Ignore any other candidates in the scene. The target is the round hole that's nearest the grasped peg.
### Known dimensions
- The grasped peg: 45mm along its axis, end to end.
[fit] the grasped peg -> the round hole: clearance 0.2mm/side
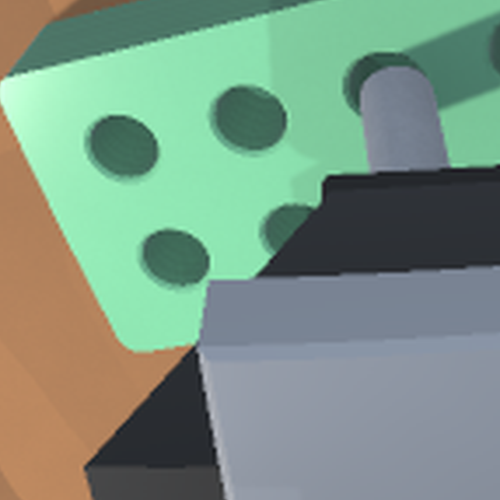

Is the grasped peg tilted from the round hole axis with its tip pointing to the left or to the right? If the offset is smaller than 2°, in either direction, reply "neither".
Left
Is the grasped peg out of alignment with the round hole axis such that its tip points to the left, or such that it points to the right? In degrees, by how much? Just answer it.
11.8° left
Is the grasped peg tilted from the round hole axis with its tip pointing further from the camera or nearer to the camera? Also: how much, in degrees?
3.6° nearer
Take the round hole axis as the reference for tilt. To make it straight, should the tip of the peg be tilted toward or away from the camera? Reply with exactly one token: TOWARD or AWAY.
AWAY
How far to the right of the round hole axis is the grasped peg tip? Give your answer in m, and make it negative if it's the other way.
0.0015
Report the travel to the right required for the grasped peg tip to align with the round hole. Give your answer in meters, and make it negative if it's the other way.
-0.0015
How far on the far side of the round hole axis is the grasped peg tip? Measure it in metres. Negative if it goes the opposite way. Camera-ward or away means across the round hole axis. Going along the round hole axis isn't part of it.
0.0001
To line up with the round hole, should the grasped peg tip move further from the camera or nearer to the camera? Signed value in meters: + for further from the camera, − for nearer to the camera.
-0.0001
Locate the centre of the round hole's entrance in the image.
[385, 88]
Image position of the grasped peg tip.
[396, 95]
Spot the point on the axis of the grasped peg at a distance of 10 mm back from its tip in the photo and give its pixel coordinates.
[404, 141]
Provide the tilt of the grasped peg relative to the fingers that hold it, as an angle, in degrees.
7.6
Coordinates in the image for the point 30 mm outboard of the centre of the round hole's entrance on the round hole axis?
[357, 219]
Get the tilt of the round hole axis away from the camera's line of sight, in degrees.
28.7
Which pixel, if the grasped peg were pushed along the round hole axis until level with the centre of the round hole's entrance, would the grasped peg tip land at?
[397, 91]
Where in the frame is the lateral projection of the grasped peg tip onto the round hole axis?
[384, 92]
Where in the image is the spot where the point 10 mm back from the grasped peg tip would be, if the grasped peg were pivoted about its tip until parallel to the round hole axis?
[388, 135]
